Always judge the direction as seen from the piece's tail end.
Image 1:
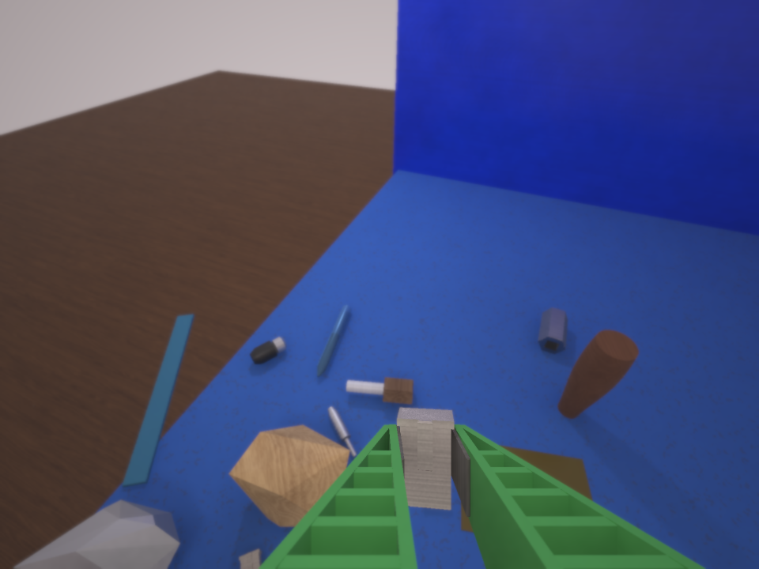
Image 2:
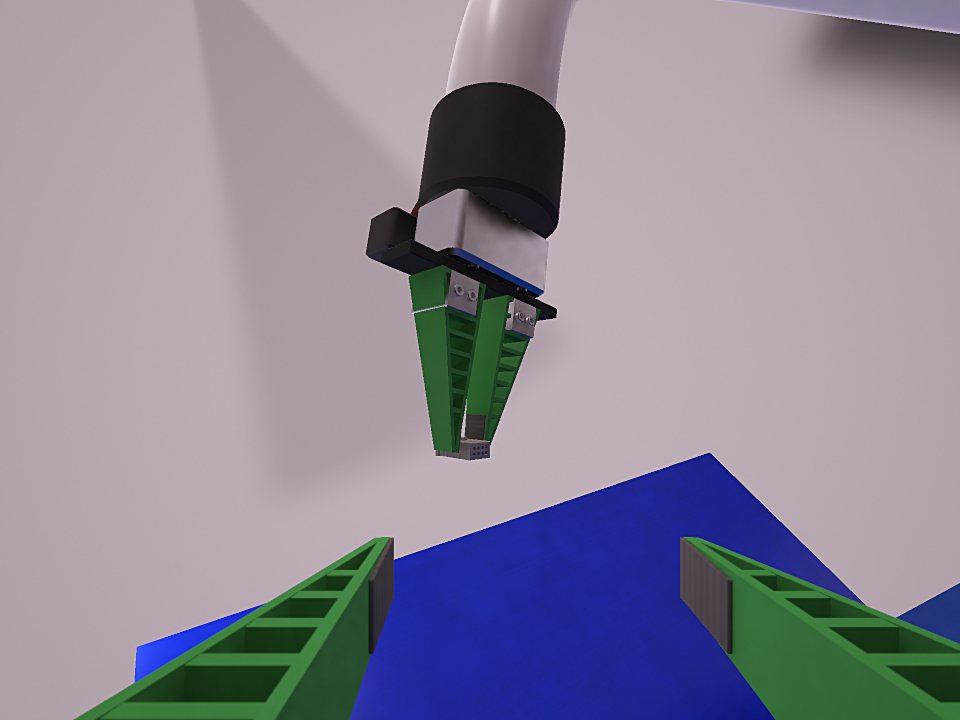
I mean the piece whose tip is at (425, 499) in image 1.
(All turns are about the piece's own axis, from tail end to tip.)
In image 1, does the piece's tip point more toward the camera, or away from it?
away
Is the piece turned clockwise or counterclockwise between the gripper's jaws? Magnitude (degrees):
clockwise, 8°
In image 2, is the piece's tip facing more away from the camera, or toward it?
toward
